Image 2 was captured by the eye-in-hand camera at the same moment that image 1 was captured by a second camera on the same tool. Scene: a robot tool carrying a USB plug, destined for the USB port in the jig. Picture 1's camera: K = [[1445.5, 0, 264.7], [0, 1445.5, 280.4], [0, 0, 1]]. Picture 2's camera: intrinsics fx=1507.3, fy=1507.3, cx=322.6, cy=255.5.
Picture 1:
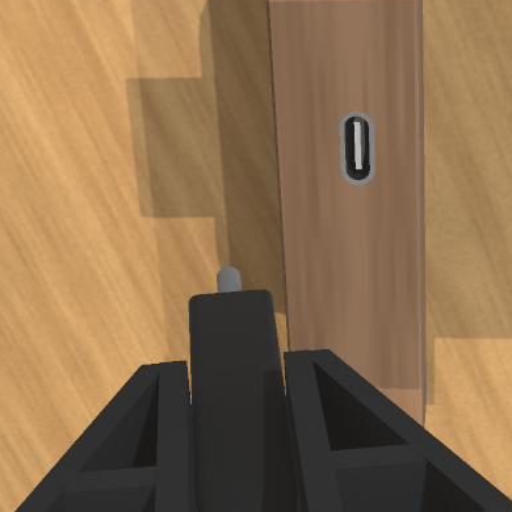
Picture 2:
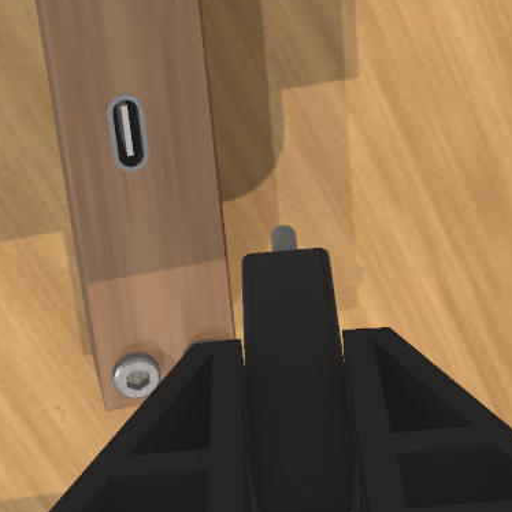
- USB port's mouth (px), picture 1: [357, 148]
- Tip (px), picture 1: [230, 299]
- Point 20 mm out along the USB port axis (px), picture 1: [343, 217]
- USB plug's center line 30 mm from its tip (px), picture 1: [244, 467]
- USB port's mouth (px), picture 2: [128, 133]
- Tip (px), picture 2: [285, 260]
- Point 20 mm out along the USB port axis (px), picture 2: [154, 203]
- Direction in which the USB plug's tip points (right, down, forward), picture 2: [-0.06, -0.48, 0.88]
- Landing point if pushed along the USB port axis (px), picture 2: [211, 115]
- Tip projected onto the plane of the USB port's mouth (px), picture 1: [277, 153]
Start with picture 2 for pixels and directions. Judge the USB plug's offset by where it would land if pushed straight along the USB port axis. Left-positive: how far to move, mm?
10.1 mm
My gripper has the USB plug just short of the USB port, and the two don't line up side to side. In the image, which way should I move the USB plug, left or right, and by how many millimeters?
Left, 10.1 mm
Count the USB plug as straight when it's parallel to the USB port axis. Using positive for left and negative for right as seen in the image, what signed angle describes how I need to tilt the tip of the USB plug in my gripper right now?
11°
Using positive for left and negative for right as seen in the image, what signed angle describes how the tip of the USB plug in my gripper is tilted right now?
-11°
